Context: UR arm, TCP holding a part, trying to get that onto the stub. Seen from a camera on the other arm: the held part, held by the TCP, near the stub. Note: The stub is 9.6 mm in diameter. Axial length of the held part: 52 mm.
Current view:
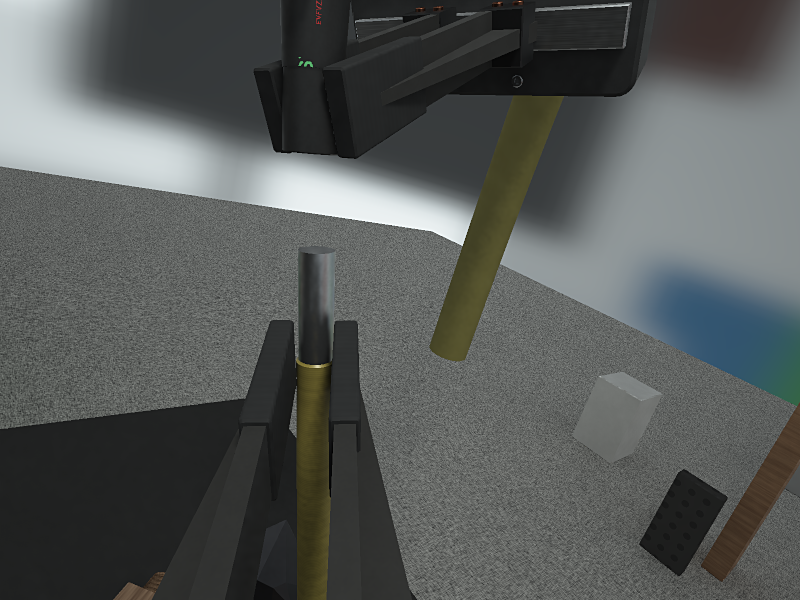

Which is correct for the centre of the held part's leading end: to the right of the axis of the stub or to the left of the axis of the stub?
left
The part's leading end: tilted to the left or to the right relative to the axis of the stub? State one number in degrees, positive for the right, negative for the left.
-1.1
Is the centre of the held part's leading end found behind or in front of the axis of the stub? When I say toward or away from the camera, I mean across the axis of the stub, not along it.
behind
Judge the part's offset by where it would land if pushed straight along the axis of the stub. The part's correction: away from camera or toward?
Toward the camera.
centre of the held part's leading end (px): (311, 152)
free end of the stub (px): (316, 249)
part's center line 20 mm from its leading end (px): (313, 68)
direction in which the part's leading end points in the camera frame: [-0.09, 0.95, 0.31]
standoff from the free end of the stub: 24 mm
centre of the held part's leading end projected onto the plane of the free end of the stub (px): (311, 243)
